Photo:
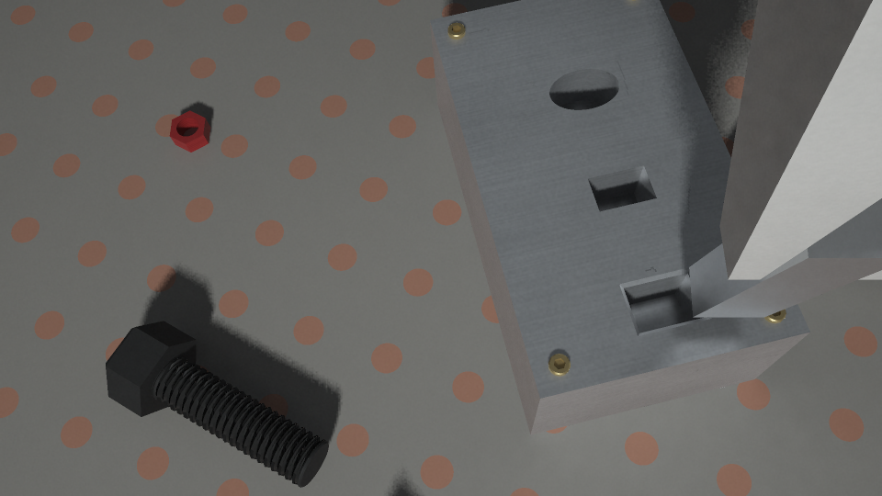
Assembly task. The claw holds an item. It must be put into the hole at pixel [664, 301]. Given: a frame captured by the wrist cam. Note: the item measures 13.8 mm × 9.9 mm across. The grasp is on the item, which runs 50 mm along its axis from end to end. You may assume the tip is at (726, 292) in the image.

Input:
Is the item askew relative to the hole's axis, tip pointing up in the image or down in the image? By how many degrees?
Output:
Up, 10°

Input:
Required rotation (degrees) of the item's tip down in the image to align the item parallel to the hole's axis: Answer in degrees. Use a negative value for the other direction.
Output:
10

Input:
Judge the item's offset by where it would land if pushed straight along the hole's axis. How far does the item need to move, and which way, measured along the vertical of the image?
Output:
1.4 mm toward the top

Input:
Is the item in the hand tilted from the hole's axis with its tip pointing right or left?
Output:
Left

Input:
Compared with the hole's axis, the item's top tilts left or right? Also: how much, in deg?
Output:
Right, 3°

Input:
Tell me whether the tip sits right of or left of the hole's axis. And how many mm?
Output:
Right, 10.0 mm

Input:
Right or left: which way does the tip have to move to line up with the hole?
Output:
Left

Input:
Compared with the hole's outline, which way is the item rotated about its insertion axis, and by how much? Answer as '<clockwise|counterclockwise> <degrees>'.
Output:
clockwise 13

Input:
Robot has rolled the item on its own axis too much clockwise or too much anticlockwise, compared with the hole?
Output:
clockwise

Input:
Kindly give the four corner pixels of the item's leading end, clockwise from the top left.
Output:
(689, 267), (759, 267), (764, 317), (693, 317)

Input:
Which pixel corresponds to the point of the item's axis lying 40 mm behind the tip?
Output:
(822, 240)

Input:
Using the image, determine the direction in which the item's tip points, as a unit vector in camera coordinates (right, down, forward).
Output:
[0.00, 0.24, 0.97]

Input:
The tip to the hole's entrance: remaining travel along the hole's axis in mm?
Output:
8.3 mm

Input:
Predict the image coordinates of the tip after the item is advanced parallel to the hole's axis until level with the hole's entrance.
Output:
(715, 306)
